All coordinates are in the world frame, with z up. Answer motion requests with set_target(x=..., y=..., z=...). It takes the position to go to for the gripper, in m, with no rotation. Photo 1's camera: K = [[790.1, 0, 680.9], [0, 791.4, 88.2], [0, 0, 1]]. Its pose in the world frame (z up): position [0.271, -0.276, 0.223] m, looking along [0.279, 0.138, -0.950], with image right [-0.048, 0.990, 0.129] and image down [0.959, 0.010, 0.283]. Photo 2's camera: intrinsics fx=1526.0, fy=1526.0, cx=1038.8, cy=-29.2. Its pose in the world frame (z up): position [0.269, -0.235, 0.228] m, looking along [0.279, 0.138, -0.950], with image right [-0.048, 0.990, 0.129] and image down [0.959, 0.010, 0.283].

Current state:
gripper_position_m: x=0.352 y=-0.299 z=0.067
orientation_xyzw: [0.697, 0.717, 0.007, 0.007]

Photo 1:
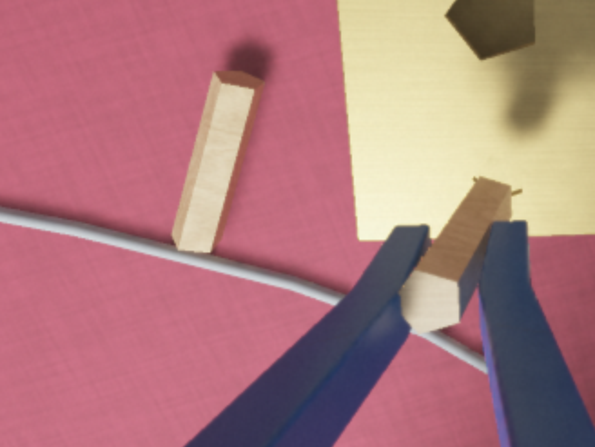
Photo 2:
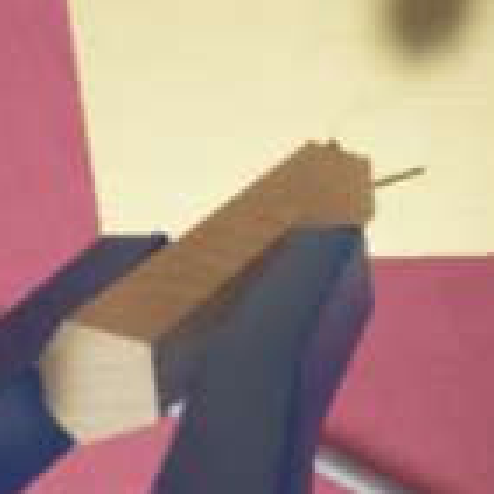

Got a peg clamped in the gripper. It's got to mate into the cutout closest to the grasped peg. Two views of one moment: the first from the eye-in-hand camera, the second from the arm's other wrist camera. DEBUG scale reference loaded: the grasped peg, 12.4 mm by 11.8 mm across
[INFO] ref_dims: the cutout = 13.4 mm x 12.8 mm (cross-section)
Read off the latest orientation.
[0.697, 0.717, 0.007, 0.007]

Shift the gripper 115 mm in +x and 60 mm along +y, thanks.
set_target(x=0.467, y=-0.239, z=0.067)

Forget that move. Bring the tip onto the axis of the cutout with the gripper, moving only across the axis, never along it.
set_target(x=0.354, y=-0.298, z=0.067)
